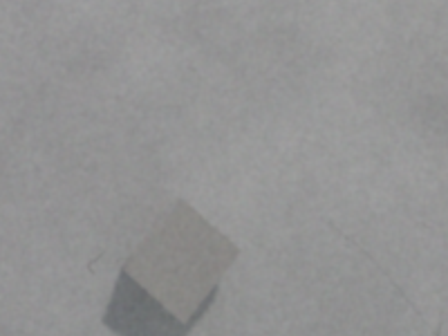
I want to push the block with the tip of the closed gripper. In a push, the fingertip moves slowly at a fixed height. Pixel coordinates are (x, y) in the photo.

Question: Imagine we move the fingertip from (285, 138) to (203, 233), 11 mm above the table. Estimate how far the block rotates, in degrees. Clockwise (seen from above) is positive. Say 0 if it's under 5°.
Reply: 0
